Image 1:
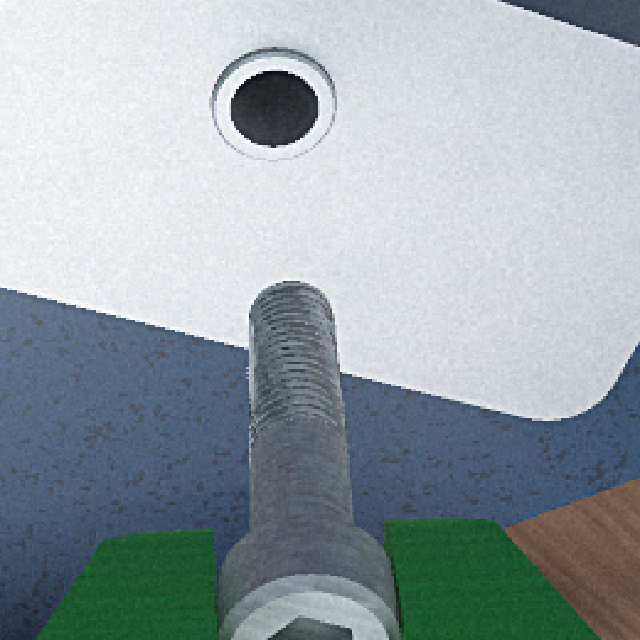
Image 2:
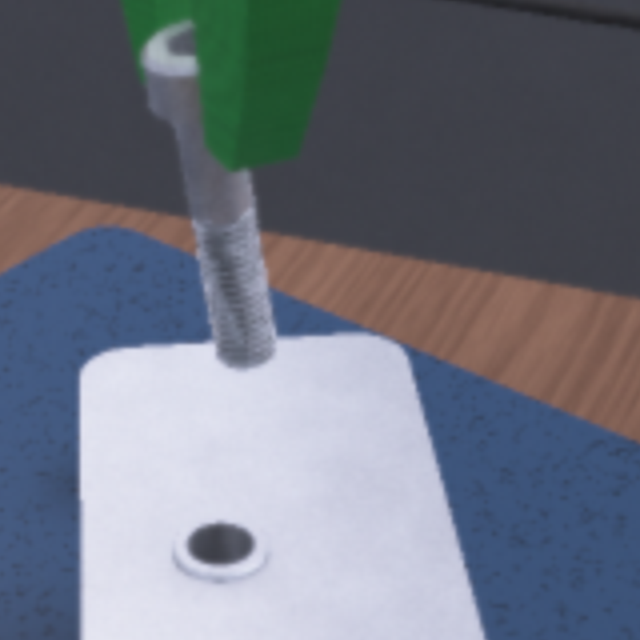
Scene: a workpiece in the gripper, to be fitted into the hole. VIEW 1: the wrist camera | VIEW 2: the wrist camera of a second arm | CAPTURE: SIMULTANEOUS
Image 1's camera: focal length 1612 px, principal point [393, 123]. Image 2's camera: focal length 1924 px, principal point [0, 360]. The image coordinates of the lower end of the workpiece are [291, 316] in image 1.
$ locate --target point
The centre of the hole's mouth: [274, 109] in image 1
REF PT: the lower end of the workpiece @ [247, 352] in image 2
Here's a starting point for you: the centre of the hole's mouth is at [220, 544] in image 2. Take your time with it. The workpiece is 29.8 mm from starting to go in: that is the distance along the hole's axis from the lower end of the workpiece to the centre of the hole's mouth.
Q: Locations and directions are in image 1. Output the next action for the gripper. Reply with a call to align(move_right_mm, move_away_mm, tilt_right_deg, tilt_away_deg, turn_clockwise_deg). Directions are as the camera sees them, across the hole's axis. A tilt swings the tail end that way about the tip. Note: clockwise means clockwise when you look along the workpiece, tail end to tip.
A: align(0.2, -4.8, 1, 8, 0)
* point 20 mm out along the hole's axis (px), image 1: [284, 213]
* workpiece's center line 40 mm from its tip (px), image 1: [306, 603]
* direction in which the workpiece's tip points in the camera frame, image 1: [-0.08, -0.38, 0.92]
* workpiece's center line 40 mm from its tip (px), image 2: [200, 83]
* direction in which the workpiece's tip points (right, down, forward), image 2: [0.21, 0.78, 0.59]
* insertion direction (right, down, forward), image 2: [0.09, 0.84, 0.54]
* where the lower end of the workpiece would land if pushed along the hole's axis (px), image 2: [252, 534]
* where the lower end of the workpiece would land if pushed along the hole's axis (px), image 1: [275, 148]
